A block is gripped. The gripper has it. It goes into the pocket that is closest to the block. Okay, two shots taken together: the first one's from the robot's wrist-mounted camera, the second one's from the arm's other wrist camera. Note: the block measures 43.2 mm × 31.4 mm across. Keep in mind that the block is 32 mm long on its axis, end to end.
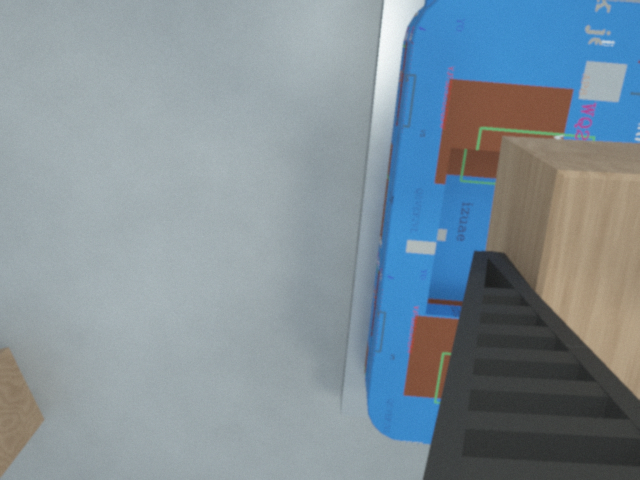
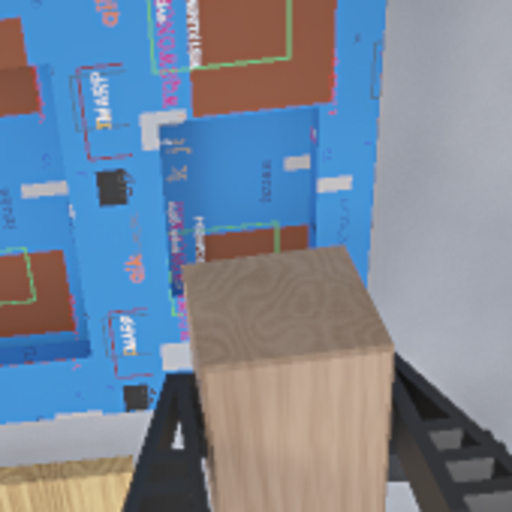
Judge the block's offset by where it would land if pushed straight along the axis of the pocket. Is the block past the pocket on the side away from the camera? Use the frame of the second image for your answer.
Yes

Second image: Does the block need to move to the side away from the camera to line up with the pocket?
No

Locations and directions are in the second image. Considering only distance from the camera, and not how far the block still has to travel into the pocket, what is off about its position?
It is too far from the camera

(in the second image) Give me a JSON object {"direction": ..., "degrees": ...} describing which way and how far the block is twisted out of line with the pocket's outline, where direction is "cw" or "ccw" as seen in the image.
{"direction": "ccw", "degrees": 2}

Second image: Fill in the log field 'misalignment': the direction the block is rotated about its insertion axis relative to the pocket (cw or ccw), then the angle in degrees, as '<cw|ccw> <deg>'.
ccw 2

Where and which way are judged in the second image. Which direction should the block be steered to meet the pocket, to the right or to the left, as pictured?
It should be steered to the right.

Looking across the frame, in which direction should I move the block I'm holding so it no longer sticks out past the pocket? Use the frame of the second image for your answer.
To the right.

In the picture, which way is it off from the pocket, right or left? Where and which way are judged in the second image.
left
